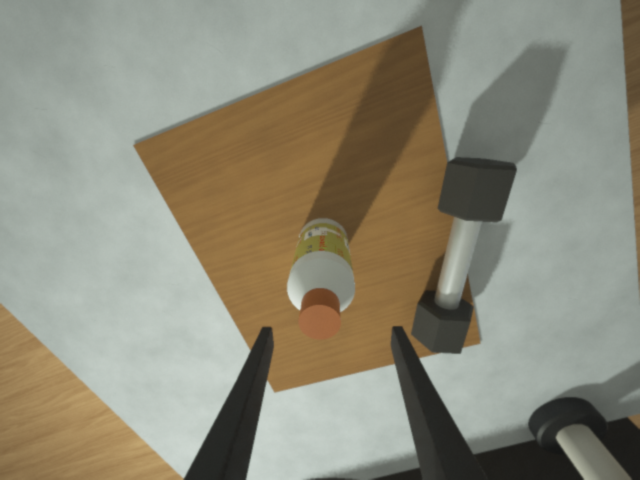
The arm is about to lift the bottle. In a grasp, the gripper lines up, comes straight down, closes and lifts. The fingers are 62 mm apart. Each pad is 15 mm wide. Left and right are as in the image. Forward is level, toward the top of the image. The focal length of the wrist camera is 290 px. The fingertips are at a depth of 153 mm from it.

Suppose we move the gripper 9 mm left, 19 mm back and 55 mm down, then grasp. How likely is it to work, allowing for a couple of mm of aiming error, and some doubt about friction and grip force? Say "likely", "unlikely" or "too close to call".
likely

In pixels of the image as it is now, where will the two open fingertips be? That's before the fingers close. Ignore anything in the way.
(276, 304) and (361, 303)

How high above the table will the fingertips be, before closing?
114 mm
